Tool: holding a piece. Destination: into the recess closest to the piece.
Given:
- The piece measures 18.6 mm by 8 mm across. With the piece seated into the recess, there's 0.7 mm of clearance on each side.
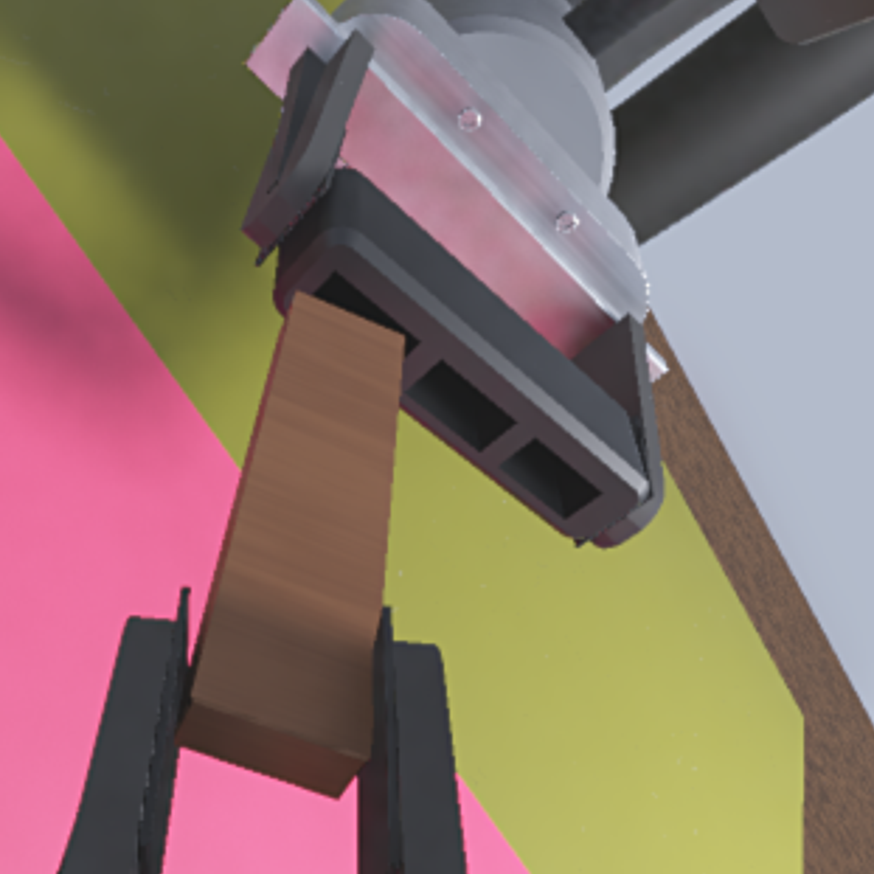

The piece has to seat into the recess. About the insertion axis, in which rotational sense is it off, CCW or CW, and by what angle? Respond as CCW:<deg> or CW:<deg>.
CCW:19

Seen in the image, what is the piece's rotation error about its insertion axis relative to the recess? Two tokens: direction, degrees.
anticlockwise 19

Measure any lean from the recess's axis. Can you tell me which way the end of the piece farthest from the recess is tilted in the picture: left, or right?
Left

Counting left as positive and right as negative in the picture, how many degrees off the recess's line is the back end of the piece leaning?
4°

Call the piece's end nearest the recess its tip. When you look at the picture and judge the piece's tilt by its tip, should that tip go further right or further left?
The tip should go further left.

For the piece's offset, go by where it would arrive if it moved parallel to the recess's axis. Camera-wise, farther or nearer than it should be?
Nearer

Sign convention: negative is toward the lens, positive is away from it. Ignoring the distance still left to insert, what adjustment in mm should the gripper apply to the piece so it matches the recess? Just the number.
4.1

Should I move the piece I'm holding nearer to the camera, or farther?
I should move it farther.

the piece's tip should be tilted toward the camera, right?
yes

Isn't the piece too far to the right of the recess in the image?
No

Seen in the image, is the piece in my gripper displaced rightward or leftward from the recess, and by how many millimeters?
Leftward, 3.2 mm

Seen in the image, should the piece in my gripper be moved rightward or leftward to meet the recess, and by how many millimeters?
Rightward, 3.2 mm

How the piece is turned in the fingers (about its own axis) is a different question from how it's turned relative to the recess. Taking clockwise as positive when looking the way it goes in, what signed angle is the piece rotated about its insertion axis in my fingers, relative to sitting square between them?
16°
